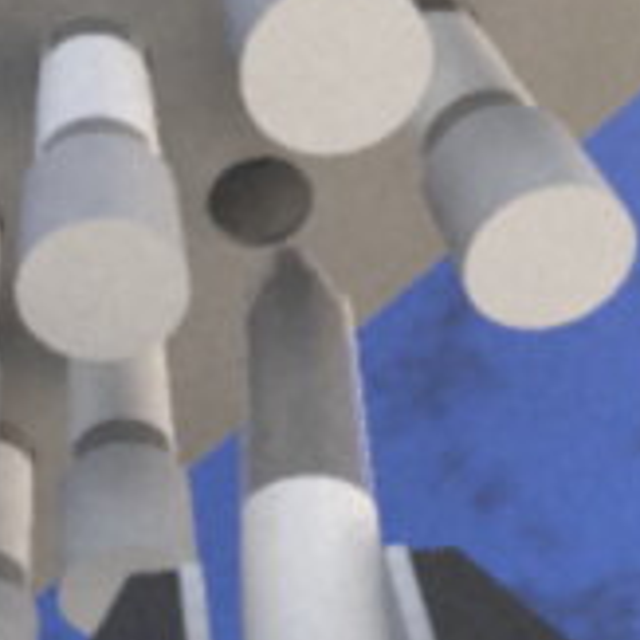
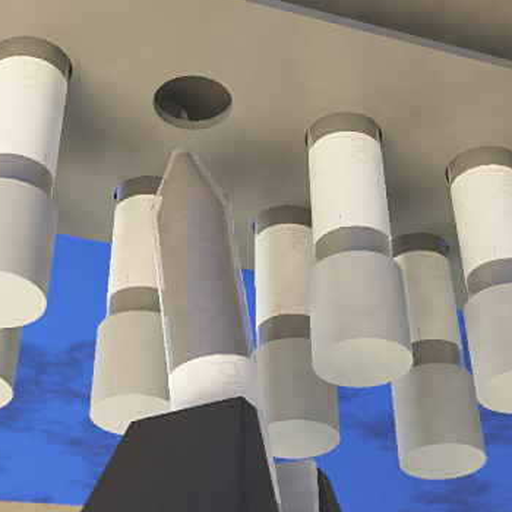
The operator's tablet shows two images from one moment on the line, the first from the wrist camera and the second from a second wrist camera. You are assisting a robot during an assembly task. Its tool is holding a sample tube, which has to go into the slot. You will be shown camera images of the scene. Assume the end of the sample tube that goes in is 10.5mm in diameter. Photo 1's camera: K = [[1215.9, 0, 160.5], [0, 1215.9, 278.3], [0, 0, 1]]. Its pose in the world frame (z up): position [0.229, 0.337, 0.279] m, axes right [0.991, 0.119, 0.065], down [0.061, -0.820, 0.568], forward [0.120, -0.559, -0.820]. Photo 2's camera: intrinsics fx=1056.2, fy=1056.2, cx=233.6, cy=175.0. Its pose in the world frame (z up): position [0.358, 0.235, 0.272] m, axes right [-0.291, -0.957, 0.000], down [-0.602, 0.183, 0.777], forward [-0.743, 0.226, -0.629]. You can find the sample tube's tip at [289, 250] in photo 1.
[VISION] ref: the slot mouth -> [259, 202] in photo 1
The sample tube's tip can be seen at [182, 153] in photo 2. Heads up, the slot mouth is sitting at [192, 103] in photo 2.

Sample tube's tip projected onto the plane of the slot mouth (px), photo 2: [184, 97]
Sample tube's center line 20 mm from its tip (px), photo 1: [299, 398]
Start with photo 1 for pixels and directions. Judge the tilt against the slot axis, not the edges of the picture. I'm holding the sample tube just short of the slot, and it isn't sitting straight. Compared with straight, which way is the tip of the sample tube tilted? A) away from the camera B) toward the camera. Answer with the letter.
B
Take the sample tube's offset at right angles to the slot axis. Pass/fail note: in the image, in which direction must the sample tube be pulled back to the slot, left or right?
Left
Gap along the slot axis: 10 mm
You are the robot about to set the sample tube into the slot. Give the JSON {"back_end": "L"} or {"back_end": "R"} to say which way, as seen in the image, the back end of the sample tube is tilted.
{"back_end": "L"}
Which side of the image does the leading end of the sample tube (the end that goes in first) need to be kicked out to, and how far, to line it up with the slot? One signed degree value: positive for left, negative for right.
7°
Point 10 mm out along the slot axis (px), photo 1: [272, 254]
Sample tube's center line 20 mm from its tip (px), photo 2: [200, 279]
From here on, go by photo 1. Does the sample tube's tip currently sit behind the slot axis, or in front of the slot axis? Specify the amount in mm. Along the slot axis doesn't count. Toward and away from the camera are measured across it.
0 mm
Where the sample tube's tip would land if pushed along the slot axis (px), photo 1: [274, 197]
